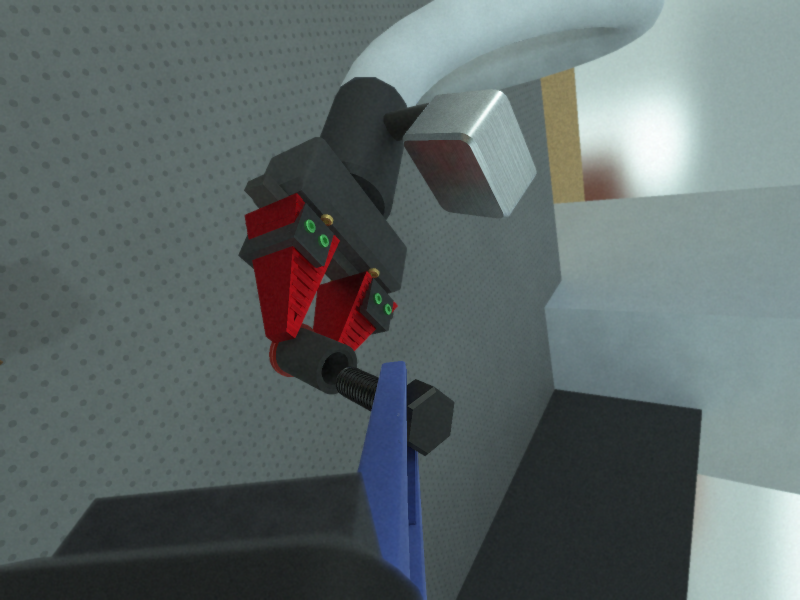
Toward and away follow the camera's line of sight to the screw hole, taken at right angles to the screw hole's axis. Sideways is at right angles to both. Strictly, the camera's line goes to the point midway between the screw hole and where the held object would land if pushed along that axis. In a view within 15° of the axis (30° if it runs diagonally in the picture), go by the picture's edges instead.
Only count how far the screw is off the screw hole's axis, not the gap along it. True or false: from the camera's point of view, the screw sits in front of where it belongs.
True

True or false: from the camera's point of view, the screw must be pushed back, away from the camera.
True

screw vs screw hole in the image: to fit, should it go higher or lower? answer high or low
high

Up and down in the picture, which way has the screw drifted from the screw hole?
Down

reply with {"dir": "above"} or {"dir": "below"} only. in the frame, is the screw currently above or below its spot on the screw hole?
{"dir": "below"}

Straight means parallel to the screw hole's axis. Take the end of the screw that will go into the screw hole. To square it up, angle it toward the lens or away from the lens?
Toward the lens

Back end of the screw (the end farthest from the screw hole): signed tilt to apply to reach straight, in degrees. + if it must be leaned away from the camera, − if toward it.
11°

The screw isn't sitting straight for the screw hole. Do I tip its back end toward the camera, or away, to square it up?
Away
